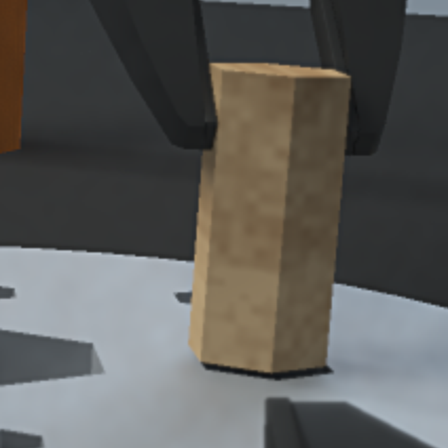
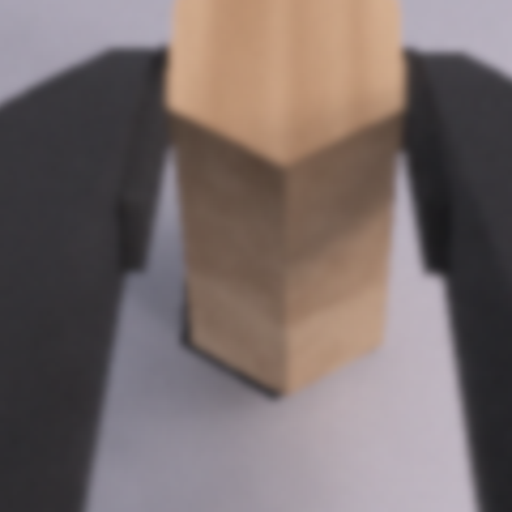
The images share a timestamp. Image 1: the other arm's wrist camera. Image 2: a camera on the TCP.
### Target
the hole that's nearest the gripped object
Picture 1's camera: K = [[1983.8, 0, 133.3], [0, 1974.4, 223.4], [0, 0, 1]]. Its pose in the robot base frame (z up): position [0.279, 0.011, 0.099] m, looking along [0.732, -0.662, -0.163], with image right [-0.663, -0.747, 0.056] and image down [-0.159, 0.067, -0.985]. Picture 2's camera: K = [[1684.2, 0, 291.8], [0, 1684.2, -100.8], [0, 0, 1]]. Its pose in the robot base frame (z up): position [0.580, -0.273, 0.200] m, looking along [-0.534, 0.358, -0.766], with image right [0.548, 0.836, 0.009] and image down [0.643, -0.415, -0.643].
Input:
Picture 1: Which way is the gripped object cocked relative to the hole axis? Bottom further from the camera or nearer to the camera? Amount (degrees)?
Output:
0 deg
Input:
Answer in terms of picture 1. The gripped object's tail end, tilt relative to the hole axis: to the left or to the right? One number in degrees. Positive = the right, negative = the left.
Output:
1
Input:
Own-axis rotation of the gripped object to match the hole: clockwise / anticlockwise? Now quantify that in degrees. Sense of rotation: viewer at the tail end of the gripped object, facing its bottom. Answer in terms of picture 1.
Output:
clockwise, 1 deg
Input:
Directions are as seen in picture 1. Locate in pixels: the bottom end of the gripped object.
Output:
(256, 355)
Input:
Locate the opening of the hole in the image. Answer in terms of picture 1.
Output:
(263, 362)
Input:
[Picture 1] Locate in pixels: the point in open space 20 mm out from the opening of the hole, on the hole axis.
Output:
(271, 246)
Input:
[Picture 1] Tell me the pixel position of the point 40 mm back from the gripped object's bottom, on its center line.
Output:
(275, 120)
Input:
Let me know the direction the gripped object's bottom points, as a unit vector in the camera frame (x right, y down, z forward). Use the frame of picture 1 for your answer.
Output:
[-0.07, 0.98, 0.16]
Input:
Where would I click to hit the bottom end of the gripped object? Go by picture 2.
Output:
(288, 293)
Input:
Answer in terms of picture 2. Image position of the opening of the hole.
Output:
(277, 297)
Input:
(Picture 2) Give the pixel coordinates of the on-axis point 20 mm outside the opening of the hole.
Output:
(278, 209)
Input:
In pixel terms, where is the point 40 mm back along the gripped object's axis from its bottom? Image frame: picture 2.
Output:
(286, 100)
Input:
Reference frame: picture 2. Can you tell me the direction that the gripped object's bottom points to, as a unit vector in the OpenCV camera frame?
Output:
[0.00, 0.64, 0.77]
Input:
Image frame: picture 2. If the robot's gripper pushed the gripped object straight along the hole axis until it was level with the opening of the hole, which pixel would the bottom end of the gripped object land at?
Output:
(288, 298)
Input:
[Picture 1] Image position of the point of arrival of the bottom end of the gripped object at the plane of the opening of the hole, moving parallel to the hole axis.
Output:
(255, 362)
